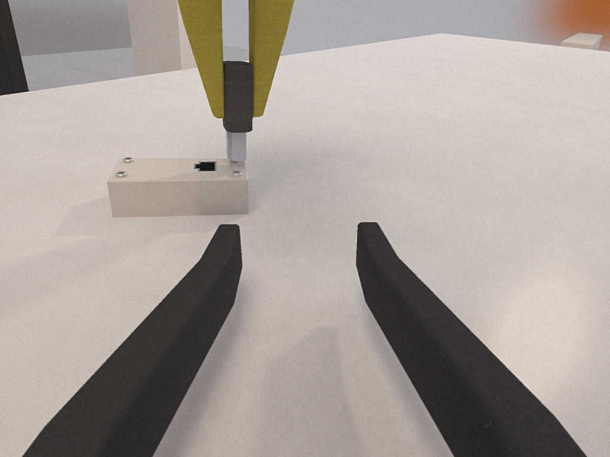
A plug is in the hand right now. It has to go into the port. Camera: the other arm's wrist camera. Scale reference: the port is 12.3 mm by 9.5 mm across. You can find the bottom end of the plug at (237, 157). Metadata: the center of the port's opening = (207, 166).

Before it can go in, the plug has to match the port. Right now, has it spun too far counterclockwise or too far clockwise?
counterclockwise
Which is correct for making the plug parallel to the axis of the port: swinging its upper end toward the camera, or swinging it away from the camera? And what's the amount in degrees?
2° toward
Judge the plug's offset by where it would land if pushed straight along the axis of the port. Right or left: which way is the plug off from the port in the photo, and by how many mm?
Right, 15.4 mm
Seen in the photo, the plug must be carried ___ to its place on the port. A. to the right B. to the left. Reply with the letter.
B
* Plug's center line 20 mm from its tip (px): (237, 118)
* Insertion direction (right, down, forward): [-0.06, 0.88, 0.48]
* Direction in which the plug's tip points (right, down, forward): [-0.06, 0.89, 0.45]
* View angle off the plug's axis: 72°
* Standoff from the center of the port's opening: 4.6 mm
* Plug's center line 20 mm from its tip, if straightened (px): (237, 118)
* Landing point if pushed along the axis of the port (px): (237, 165)
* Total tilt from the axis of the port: 2°
